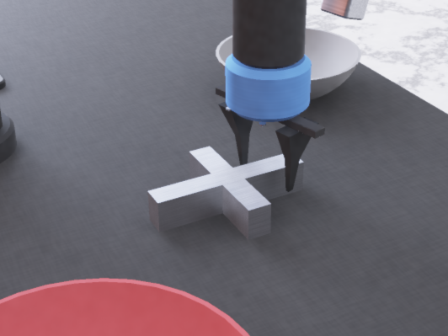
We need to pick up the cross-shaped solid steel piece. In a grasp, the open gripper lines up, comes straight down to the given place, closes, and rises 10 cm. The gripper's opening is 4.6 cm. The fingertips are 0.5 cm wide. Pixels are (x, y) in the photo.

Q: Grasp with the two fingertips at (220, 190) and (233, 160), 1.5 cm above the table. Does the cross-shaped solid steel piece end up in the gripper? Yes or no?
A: No
